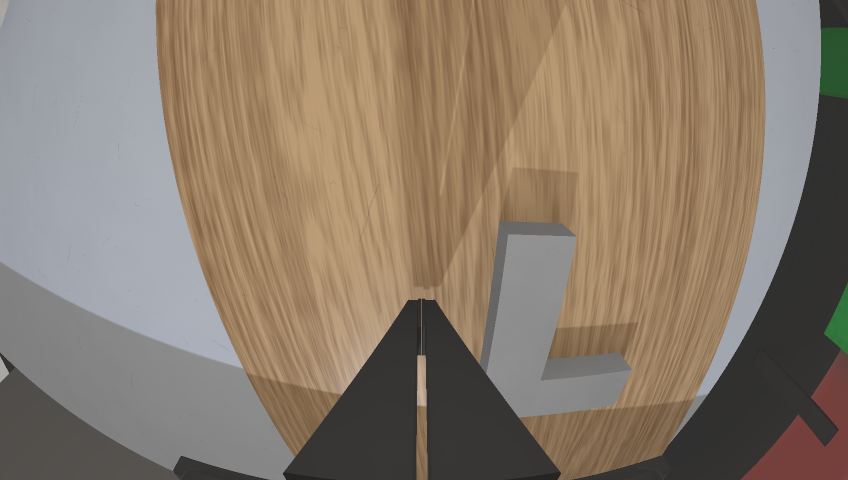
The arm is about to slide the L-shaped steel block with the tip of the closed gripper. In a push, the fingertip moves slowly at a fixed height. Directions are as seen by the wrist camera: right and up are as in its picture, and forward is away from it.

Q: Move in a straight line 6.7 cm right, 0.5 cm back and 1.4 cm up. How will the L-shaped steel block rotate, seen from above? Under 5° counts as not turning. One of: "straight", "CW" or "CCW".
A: CW

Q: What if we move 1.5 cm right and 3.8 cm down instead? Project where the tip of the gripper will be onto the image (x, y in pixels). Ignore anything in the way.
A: (456, 395)

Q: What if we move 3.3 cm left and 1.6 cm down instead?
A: (344, 348)
